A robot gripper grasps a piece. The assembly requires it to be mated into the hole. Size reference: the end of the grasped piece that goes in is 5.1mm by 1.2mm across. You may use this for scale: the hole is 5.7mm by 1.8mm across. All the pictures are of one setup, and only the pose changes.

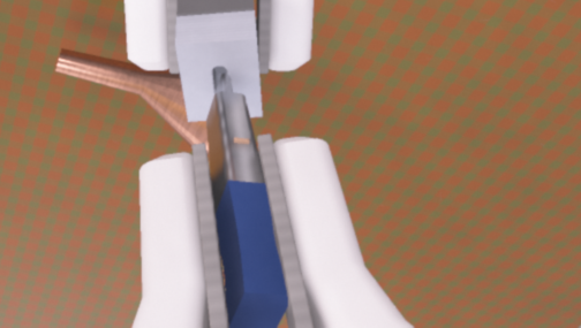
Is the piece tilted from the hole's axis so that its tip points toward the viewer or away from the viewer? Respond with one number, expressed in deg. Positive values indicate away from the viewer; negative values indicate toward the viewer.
+3
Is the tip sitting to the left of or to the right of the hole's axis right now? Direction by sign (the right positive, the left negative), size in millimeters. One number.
+0.1
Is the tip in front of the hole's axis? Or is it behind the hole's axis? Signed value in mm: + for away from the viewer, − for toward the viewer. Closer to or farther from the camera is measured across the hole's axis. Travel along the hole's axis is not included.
+0.2
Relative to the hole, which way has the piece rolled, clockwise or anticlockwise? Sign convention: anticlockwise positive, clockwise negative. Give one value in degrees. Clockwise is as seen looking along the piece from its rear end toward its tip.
-19
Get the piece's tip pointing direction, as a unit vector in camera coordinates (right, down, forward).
[-0.10, -0.62, 0.78]

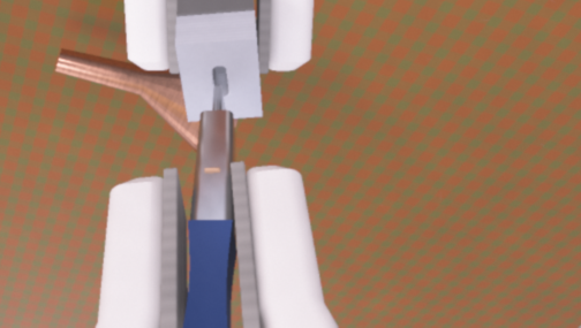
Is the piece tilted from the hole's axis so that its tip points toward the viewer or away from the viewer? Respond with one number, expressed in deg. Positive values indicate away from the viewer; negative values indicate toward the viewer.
-7
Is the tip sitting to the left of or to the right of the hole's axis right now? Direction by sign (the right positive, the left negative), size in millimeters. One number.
-0.2
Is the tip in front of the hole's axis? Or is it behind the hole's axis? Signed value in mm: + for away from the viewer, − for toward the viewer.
0.0
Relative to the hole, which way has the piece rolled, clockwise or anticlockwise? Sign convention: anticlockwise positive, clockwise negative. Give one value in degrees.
0
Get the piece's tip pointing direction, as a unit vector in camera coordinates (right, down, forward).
[0.04, -0.74, 0.67]

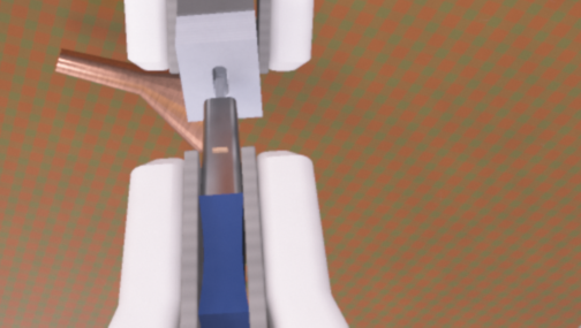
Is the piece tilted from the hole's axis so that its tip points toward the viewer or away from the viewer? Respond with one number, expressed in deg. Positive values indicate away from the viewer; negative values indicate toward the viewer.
0
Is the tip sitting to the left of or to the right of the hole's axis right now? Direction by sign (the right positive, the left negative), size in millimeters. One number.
0.0
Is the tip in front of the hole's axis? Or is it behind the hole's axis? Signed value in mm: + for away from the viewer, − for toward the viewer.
0.0
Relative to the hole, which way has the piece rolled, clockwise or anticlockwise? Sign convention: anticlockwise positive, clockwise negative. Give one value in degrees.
0
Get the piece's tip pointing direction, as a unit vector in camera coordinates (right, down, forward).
[-0.01, -0.66, 0.75]

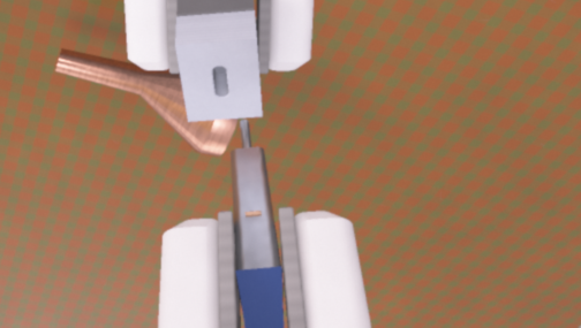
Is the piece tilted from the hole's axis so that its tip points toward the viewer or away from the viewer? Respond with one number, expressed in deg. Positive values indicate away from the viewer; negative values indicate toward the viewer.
-8
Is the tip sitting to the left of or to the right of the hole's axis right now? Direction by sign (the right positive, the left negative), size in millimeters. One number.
+2.9
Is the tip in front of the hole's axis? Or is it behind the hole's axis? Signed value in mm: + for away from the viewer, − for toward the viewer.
+1.2
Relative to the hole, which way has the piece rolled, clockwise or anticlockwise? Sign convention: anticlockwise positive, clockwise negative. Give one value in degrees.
0
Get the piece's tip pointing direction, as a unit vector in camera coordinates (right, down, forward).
[-0.05, -0.75, 0.66]

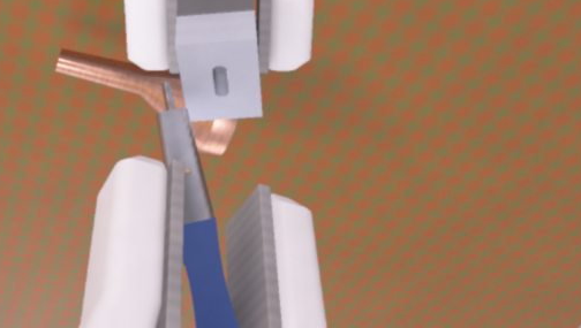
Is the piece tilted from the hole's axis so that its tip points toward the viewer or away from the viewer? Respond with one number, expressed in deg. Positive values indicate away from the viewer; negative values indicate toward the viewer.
-13
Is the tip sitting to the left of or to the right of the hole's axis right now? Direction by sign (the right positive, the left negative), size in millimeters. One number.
-7.1
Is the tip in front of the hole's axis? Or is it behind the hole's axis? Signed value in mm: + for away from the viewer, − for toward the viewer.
+1.0
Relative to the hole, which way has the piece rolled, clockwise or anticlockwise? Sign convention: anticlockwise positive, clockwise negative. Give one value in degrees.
-1
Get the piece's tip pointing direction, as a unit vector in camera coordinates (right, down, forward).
[-0.21, -0.80, 0.56]

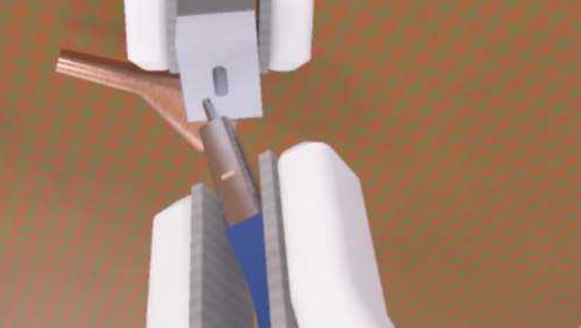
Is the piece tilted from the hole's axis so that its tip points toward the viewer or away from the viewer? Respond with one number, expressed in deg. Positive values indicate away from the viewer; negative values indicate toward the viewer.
0
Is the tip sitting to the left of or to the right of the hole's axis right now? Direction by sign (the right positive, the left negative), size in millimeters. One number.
-1.3
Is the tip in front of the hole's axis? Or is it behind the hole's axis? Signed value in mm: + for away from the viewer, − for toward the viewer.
+1.0
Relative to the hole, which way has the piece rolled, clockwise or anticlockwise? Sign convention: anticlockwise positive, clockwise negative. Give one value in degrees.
+17
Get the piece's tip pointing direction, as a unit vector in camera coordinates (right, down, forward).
[-0.25, -0.64, 0.73]

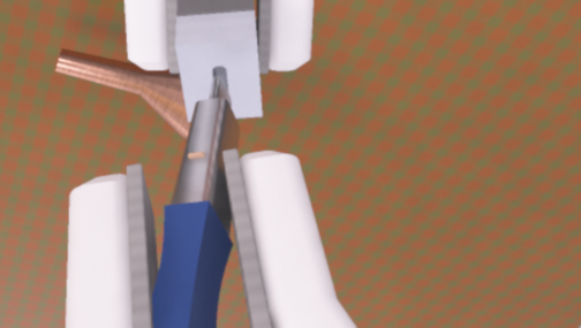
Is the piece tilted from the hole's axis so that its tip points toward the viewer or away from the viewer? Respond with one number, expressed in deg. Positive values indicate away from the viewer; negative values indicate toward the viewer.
0
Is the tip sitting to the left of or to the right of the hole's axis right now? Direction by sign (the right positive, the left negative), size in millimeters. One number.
+0.2
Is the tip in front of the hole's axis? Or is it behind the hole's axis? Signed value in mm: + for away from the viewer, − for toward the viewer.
-4.0
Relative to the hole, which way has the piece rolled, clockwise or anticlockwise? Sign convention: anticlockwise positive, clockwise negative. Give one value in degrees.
+14
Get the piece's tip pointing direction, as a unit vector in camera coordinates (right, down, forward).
[0.13, -0.66, 0.74]

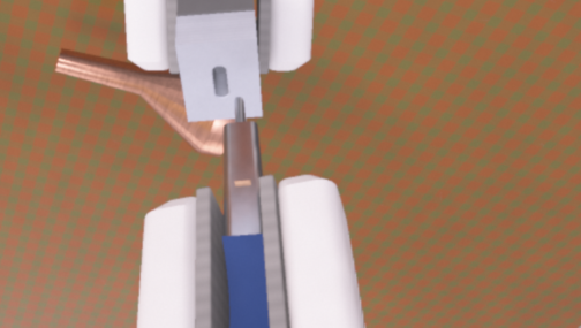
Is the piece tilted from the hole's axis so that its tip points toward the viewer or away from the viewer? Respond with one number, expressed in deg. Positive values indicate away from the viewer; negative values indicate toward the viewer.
-3
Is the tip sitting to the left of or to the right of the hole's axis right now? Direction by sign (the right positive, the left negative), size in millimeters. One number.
+2.3
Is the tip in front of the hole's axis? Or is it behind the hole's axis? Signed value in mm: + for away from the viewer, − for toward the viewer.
-1.6
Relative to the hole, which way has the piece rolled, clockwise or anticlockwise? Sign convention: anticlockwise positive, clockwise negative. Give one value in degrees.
0
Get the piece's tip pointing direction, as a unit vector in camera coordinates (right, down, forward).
[-0.02, -0.70, 0.71]
